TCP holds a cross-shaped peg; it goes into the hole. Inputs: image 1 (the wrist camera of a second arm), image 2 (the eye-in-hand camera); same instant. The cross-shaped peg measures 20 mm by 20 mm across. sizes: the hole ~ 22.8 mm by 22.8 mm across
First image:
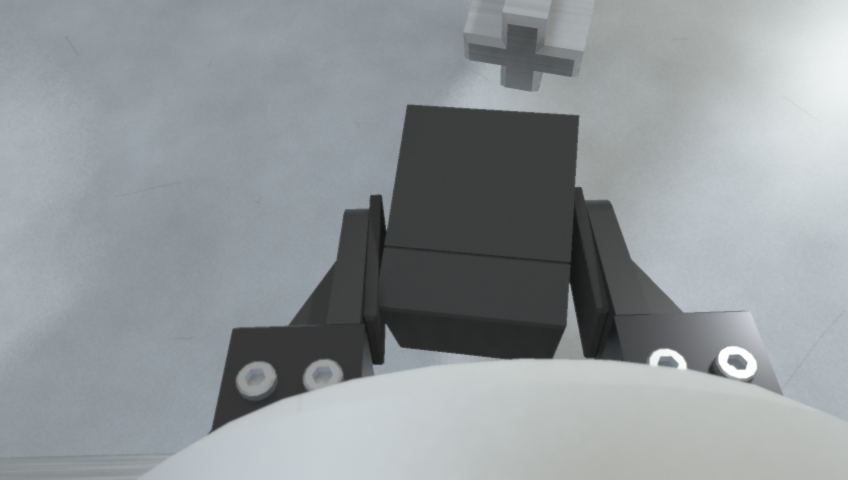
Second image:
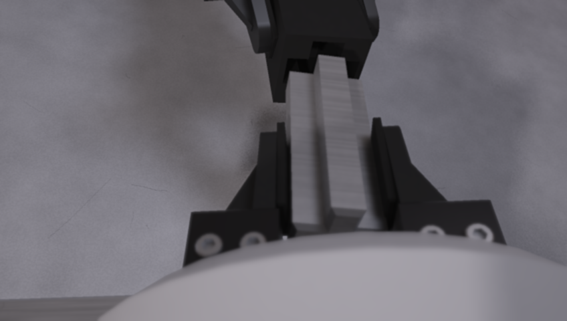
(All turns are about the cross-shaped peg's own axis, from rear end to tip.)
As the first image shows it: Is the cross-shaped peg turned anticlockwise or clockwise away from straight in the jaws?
anticlockwise

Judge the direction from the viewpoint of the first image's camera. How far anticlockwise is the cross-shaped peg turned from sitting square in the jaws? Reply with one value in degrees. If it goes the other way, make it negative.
13

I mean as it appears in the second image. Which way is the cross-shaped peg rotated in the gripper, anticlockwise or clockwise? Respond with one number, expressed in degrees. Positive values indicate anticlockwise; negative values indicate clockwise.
-13
